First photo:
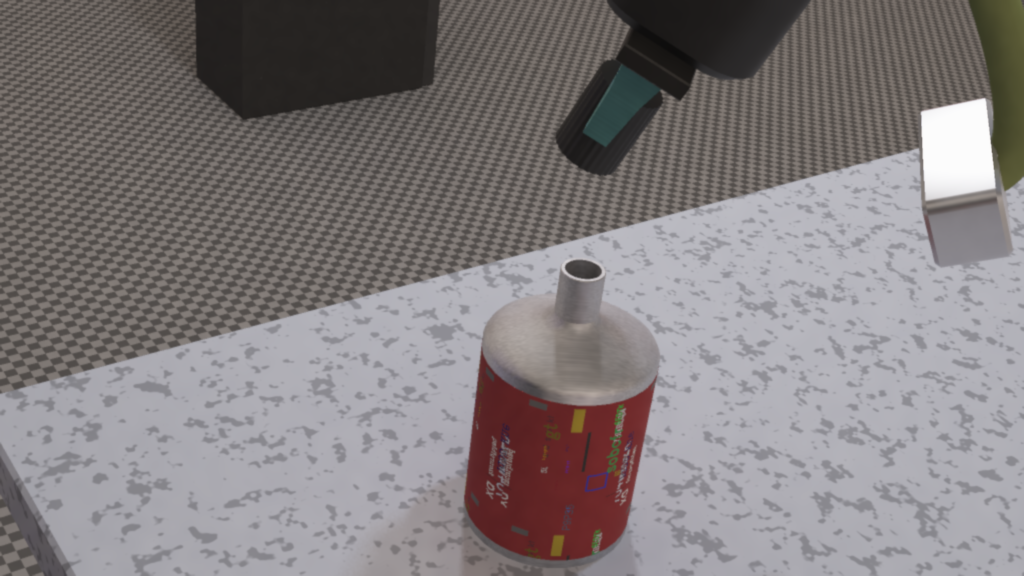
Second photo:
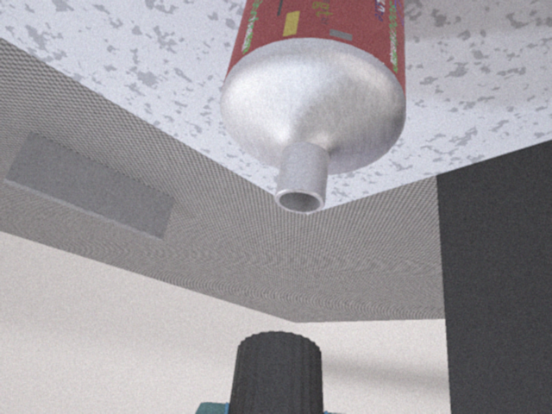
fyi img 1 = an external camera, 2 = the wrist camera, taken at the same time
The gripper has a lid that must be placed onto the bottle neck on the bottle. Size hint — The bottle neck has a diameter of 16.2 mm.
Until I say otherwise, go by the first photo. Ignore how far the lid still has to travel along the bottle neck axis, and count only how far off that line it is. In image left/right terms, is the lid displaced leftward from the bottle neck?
Yes
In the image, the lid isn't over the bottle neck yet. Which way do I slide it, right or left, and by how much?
Right, 5.3 mm
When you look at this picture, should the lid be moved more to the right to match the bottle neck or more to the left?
right
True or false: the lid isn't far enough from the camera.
False
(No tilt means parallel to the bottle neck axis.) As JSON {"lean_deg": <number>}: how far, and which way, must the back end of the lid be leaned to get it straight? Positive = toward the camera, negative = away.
{"lean_deg": -7}
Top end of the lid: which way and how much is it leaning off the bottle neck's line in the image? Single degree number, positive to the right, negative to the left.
23°
